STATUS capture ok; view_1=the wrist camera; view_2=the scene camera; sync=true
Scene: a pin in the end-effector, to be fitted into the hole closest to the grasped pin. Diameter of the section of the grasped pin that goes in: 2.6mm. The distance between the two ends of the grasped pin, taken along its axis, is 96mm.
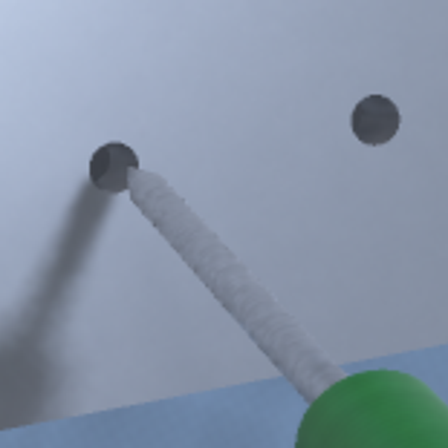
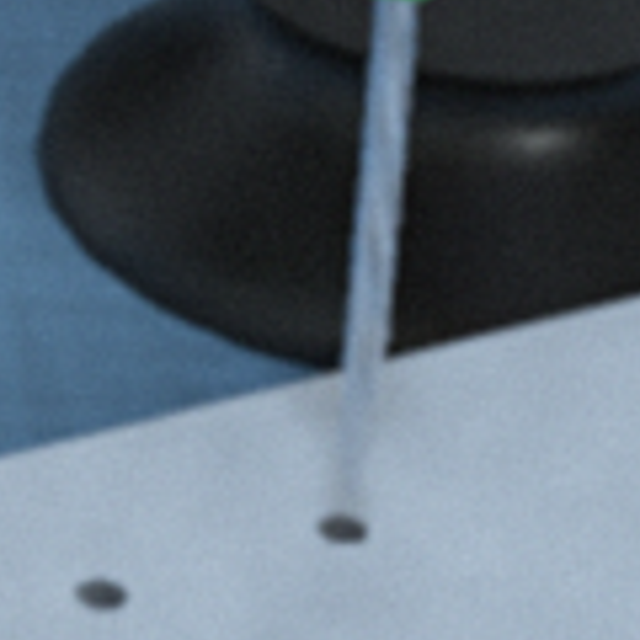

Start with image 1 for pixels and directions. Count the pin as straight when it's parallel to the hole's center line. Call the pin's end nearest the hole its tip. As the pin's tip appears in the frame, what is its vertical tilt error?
Tip tilted up

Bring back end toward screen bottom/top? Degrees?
Toward screen top, 15°
